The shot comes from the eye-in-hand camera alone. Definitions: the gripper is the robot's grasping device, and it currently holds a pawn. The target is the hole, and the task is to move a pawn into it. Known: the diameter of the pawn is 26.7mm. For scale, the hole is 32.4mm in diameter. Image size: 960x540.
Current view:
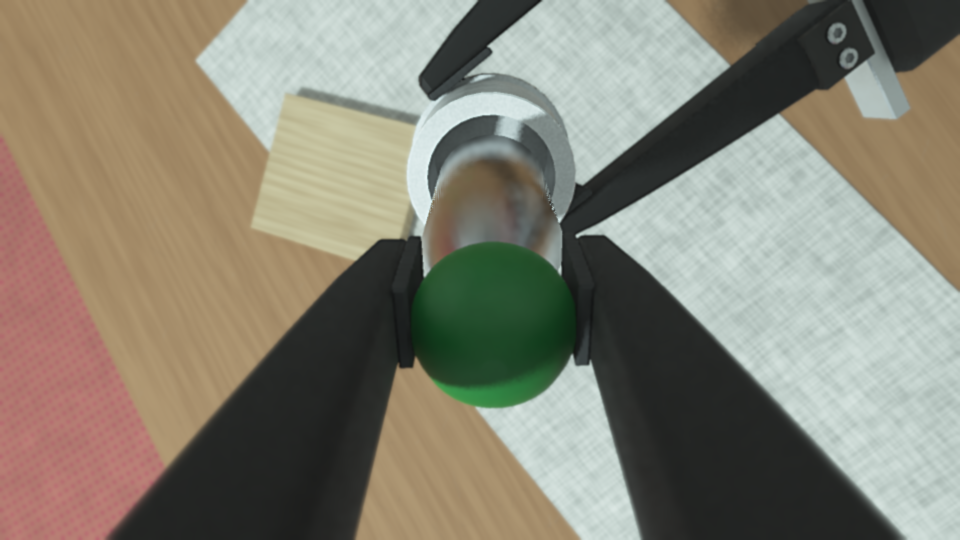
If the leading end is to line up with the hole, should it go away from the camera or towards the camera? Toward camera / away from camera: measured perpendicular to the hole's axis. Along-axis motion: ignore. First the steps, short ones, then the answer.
Leading end at [491, 187], hole at [491, 179]
Gap along the axis ≈ 2.6 mm
Pushed straight in, it lands at [491, 185]
Its miss has a component of 5.0 px away from the camera
Scale that way ≈ 3.84 px/mm
Offset = 5.0 / 3.84 = 1.3 mm
=> Towards
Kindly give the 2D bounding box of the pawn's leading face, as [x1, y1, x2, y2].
[440, 136, 542, 235]
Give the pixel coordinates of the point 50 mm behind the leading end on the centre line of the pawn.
[492, 273]
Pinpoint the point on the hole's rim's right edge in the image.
[555, 178]
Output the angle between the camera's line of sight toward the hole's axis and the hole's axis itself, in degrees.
16°
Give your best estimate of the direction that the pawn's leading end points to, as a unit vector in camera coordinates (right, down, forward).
[0.01, -0.42, 0.91]
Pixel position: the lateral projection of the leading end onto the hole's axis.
[491, 182]
